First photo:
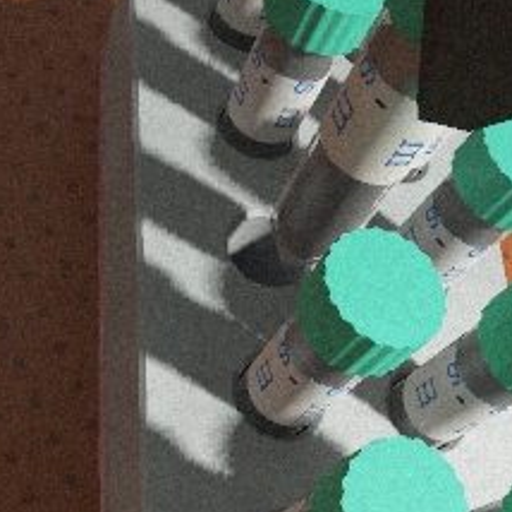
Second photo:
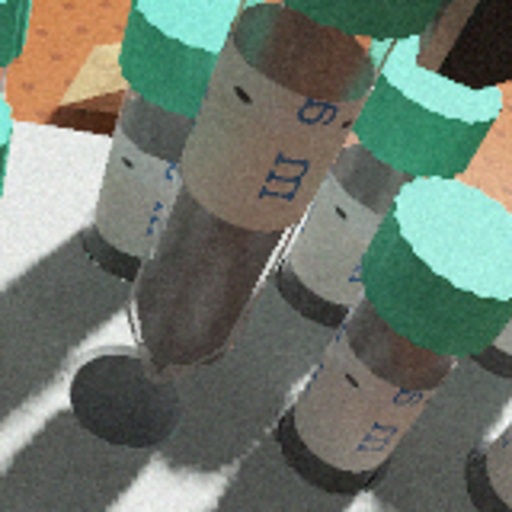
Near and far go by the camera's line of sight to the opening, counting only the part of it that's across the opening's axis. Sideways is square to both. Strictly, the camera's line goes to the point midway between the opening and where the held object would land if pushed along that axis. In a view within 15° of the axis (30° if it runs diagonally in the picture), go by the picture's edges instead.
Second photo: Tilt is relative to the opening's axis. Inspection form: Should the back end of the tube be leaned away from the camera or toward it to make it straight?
The back end should be leaned 1.7° away from the camera.
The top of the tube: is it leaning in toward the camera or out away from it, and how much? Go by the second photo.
In toward the camera, 1.7 degrees
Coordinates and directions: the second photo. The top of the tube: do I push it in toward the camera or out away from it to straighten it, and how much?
Out away from the camera, 1.7 degrees
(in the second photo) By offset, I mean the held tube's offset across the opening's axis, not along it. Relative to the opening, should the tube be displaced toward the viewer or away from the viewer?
Toward the viewer
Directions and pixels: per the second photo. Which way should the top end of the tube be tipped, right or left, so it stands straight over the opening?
It should be tipped left.
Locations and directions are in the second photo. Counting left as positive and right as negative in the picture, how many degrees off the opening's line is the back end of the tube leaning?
-2.0°
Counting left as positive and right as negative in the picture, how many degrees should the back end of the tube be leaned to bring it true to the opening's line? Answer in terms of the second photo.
2.0°
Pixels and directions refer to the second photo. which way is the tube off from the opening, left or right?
right
